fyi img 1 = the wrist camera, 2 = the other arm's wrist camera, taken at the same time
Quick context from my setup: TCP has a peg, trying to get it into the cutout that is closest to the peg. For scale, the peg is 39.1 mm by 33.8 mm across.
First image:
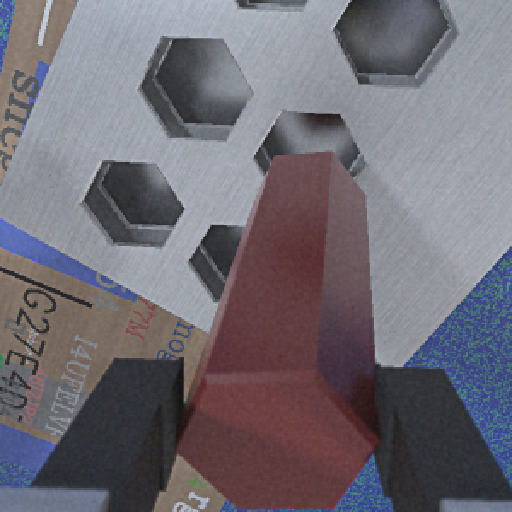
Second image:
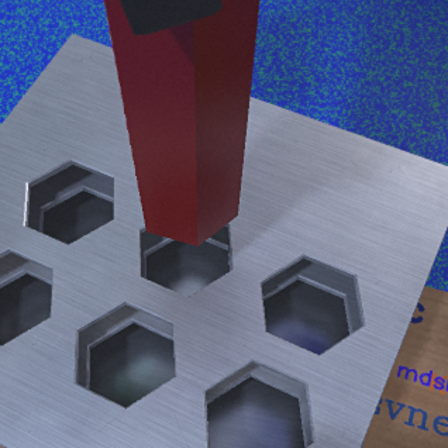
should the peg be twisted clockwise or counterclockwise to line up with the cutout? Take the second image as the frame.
clockwise
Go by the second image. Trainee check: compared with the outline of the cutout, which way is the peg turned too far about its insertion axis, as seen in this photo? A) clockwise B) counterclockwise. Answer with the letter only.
B
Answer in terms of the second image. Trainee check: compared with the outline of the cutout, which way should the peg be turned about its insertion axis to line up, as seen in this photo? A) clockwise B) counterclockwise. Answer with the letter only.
A
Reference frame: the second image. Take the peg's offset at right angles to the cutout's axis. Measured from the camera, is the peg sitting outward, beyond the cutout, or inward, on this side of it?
Outward
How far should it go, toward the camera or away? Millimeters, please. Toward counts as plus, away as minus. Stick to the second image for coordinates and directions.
+1.9 mm
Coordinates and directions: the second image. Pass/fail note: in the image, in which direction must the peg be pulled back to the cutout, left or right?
Left
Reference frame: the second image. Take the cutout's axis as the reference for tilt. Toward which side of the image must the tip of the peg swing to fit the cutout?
Right
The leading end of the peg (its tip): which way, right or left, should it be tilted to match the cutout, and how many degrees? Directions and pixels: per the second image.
Right, 2.2°
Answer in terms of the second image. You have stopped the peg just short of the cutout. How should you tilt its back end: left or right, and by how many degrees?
Left, 2.2°
